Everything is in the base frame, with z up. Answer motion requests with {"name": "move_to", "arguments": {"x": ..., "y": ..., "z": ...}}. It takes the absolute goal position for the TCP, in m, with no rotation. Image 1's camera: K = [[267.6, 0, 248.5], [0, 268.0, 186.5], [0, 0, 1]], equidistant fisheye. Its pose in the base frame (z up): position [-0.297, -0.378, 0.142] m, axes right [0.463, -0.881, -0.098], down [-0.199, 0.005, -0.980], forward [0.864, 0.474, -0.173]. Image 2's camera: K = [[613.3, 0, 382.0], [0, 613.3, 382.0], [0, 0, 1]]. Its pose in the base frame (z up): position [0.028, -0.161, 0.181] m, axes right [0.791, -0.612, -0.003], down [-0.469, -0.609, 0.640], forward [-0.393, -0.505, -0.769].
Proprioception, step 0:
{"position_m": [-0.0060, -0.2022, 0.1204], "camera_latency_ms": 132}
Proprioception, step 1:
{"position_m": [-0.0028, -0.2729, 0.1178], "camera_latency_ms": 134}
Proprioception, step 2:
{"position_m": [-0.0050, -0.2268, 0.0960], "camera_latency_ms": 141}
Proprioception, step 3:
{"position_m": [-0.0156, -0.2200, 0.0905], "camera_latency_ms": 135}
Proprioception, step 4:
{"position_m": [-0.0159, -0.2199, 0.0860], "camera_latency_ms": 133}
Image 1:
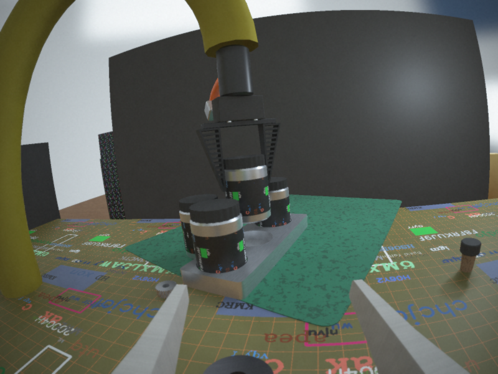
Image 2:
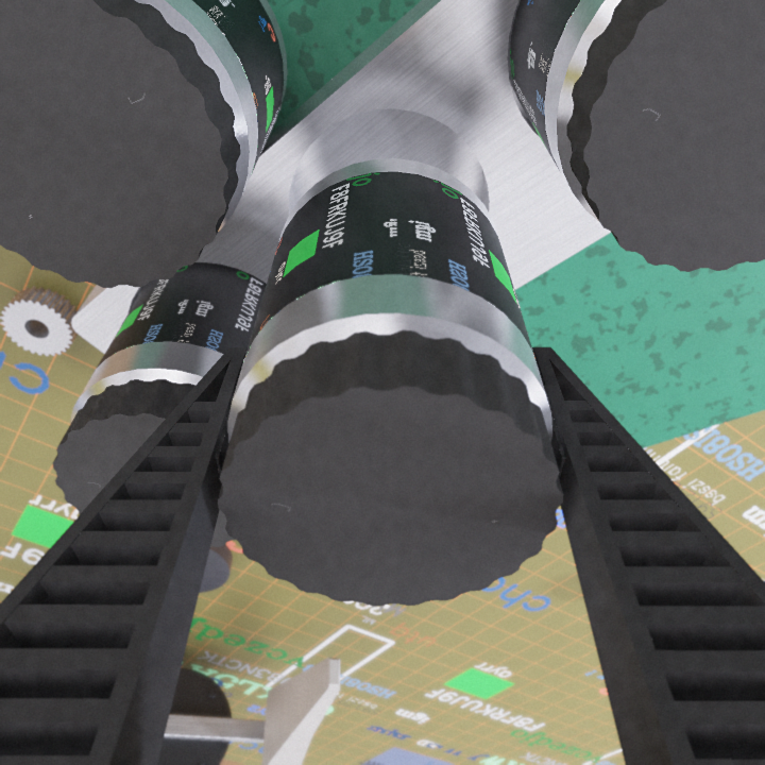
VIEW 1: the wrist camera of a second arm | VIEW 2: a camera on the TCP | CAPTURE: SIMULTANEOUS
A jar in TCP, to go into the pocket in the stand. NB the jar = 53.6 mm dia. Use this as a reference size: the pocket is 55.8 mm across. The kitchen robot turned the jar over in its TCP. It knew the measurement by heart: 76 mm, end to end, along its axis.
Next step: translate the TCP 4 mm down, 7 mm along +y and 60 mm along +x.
{"name": "move_to", "arguments": {"x": 0.0441, "y": -0.2129, "z": 0.0820}}

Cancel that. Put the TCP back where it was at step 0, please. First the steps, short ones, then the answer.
Now at [-0.0159, -0.2199, 0.0860]
Move by [0.0099, 0.0177, 0.0344]
x: -0.0159 + 0.0099 = -0.0060
y: -0.2199 + 0.0177 = -0.2022
z: 0.0860 + 0.0344 = 0.1204
Final answer: {"name": "move_to", "arguments": {"x": -0.0060, "y": -0.2022, "z": 0.1204}}
